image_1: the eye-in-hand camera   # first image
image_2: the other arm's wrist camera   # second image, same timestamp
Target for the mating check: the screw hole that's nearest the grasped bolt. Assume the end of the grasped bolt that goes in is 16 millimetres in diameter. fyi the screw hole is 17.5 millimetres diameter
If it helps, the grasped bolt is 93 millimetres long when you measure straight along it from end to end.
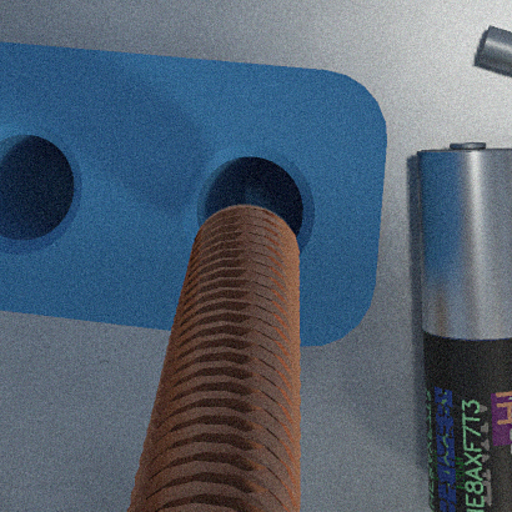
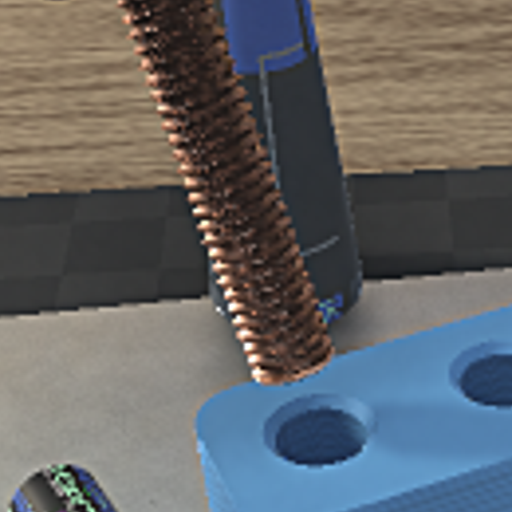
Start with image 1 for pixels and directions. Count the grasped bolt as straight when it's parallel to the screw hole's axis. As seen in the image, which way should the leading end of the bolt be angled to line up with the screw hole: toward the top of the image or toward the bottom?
bottom

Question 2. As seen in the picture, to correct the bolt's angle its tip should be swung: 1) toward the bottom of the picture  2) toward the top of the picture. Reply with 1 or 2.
1

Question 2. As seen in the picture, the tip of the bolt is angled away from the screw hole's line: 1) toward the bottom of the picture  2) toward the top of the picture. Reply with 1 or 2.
2

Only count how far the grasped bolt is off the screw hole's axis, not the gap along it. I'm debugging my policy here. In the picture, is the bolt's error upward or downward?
Downward

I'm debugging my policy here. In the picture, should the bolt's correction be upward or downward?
Upward

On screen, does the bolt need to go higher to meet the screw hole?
Yes

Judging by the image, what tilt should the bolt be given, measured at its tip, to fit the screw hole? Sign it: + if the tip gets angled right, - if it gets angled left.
5°

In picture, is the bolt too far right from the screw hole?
Yes

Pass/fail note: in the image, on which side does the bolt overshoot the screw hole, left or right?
Right
